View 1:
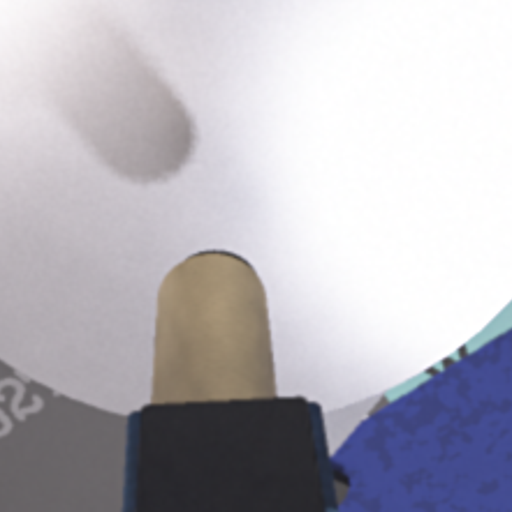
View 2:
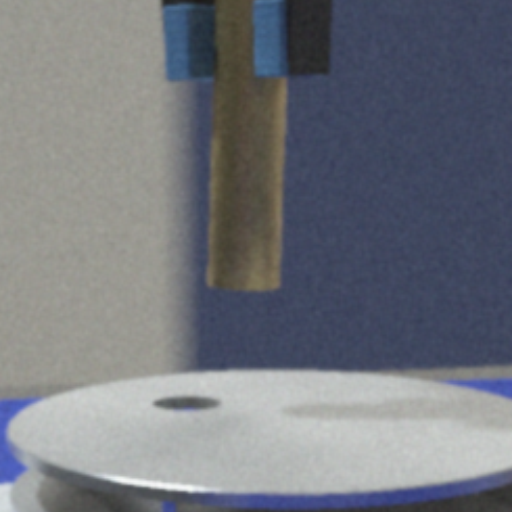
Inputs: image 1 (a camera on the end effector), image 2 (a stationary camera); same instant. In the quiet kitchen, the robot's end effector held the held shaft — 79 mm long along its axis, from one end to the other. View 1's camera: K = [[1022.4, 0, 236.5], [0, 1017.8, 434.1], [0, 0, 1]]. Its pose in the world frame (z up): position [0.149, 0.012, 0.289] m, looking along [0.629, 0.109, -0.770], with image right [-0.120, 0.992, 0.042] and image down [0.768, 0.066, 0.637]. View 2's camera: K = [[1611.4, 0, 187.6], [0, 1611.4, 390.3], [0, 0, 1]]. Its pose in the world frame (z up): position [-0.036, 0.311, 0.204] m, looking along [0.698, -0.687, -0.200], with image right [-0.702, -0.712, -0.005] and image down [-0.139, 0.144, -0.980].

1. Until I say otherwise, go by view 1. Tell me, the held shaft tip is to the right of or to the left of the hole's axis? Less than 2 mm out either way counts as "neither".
neither

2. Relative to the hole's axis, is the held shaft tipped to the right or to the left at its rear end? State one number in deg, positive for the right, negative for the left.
-0.6

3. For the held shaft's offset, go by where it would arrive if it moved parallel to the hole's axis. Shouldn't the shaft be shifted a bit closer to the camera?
No

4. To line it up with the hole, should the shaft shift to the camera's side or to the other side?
the other side
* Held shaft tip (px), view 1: (212, 303)
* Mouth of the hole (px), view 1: (214, 290)
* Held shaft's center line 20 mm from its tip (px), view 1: (213, 374)
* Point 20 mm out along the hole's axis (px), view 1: (217, 349)
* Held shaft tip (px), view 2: (243, 285)
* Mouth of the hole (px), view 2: (187, 403)
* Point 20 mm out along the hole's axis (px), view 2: (186, 326)
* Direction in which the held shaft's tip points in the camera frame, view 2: [-0.02, 0.98, 0.21]
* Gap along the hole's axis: 31.7 mm
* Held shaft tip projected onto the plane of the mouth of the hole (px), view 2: (243, 411)
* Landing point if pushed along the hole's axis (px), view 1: (207, 210)

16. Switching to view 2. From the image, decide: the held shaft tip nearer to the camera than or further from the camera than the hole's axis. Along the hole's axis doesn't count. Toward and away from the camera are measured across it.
Nearer

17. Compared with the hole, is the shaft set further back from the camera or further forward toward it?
Further forward
